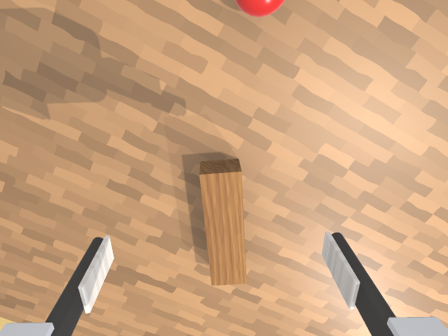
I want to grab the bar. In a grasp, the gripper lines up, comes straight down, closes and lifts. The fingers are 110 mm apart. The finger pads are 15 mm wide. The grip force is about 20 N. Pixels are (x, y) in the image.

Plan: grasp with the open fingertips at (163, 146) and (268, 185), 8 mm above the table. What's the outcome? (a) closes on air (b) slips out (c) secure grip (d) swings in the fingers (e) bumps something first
b
